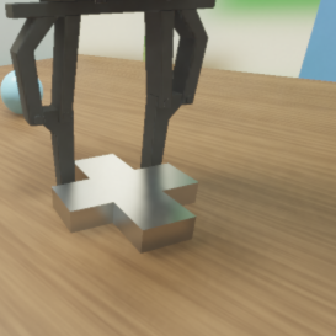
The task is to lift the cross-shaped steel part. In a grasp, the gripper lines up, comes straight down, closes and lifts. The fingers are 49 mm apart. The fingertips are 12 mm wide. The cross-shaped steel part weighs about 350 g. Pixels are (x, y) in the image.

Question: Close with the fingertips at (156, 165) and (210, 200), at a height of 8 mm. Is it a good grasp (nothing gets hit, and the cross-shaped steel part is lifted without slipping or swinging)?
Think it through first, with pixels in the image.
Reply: Way in: clear.
The fingers overlap it by 5 mm from their tips.
Width at the pads: 27 mm
Once gripped, the pads press on it head-on.
Weight: about 350 g
Center of mass: (124, 194), 35 mm horizontally from the middle of where it's gripped
The pads can hold that.
Answer: Yes
